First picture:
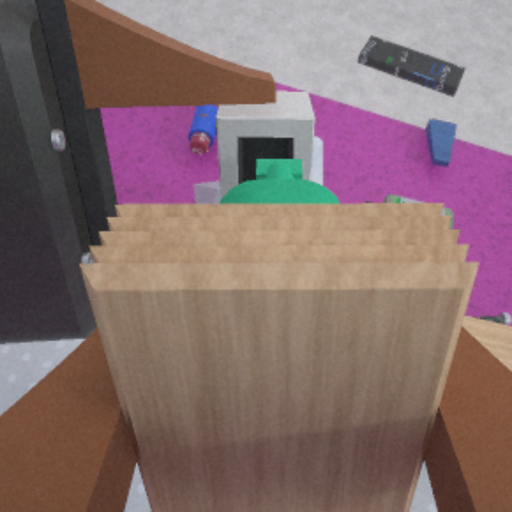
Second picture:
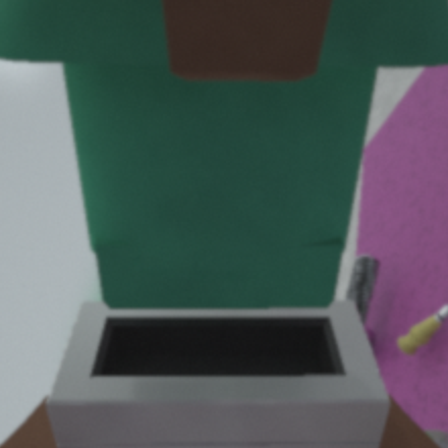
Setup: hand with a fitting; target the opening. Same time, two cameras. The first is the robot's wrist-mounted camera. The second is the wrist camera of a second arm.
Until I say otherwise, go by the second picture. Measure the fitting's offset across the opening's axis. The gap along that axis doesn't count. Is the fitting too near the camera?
No

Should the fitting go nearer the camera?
Yes
